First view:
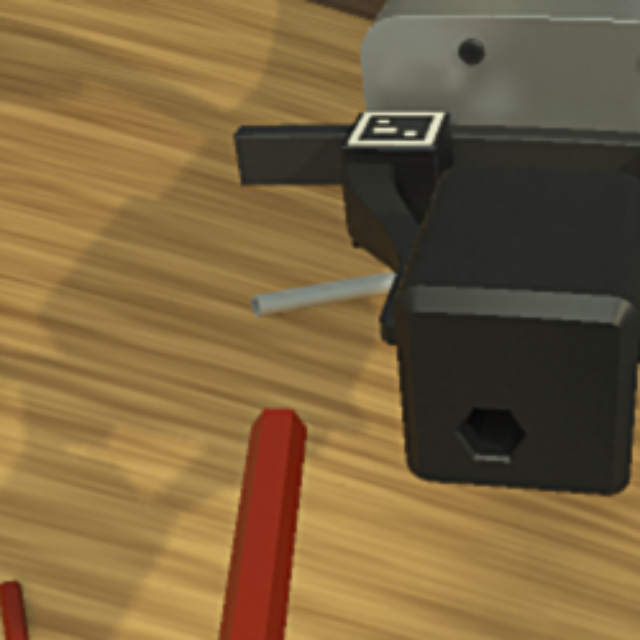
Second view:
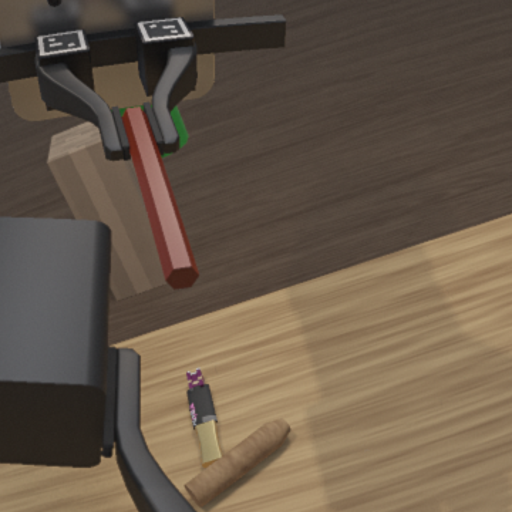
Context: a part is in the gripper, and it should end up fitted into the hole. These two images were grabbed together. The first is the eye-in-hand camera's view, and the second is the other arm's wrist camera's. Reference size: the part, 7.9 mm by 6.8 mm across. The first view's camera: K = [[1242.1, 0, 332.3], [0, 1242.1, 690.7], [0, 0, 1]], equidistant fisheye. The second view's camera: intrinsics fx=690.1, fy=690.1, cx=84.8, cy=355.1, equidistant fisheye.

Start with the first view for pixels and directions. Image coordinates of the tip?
[279, 427]
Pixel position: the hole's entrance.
[491, 434]
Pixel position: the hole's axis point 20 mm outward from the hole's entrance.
[470, 531]
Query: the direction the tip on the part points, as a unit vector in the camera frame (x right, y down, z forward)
[0.06, -0.80, 0.60]
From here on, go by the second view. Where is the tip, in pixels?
[182, 278]
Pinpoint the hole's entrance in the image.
[51, 279]
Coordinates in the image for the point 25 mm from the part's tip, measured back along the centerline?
[161, 207]
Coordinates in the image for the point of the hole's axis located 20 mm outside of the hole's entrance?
[58, 216]
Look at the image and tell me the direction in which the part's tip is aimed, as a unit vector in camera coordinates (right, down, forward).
[0.11, 0.78, -0.62]
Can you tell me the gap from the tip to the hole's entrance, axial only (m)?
0.002
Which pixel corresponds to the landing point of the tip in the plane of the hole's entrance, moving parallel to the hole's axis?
[182, 284]
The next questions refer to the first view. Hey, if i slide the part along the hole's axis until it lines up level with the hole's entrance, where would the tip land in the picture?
[282, 419]
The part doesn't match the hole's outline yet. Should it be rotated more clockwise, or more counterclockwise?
It should be rotated more counterclockwise.
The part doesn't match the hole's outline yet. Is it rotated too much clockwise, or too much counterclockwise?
It's rotated too much clockwise.
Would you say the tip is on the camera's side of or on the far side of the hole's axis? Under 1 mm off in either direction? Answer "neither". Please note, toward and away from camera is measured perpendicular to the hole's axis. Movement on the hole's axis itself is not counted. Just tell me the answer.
far side
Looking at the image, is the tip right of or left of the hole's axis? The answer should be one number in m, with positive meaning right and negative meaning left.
-0.028
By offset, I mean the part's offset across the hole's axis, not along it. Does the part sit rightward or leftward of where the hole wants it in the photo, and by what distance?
Leftward, 28 mm
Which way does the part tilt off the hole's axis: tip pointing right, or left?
left
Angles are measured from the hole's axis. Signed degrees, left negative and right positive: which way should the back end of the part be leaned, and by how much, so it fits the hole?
-10°
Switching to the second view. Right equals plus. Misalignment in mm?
29 mm
